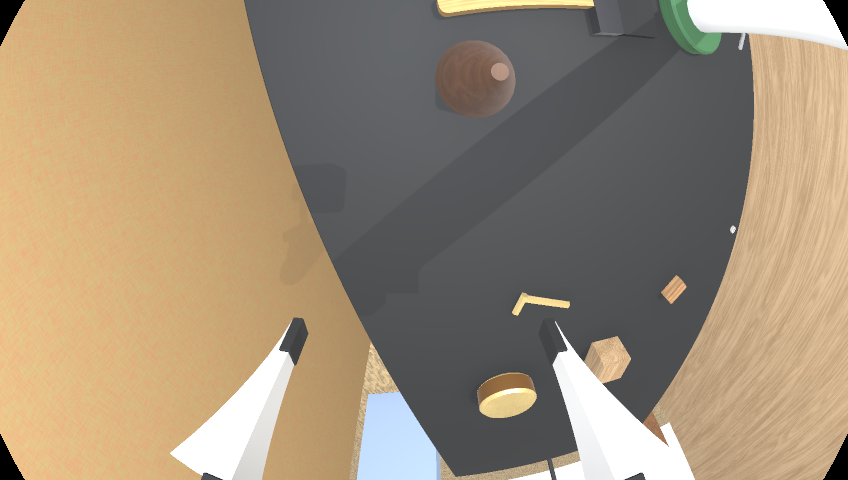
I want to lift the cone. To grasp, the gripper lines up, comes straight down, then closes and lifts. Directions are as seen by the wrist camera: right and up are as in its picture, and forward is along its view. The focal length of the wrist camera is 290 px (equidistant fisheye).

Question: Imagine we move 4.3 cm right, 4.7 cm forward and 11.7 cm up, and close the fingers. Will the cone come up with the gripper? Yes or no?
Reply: No
